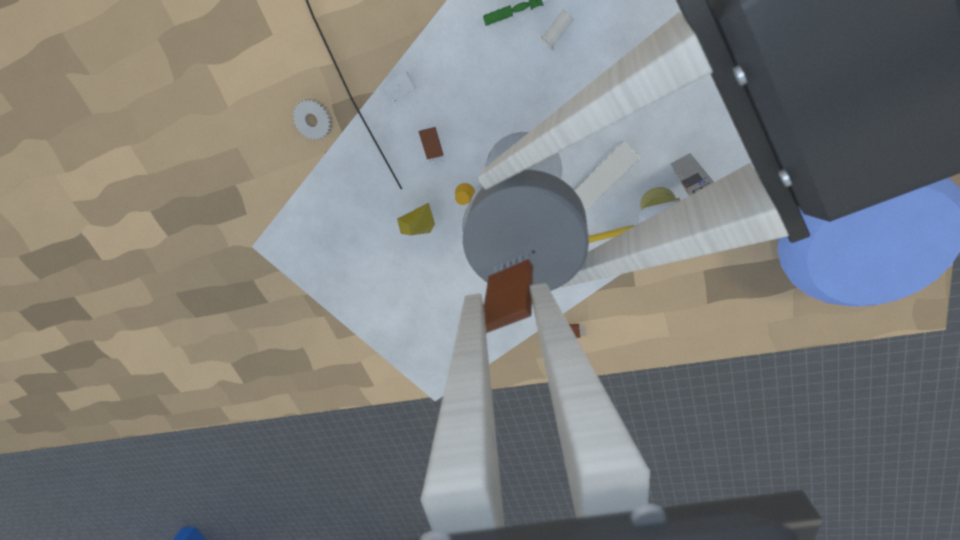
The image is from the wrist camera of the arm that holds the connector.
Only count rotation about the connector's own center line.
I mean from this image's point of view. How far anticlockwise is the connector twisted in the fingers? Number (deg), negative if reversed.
23

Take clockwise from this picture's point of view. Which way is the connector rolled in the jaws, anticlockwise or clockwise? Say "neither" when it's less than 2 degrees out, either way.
anticlockwise

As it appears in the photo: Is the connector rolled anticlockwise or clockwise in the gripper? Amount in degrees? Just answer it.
anticlockwise, 23 degrees

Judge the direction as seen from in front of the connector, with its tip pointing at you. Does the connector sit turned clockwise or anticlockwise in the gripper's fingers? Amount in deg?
clockwise, 23 degrees
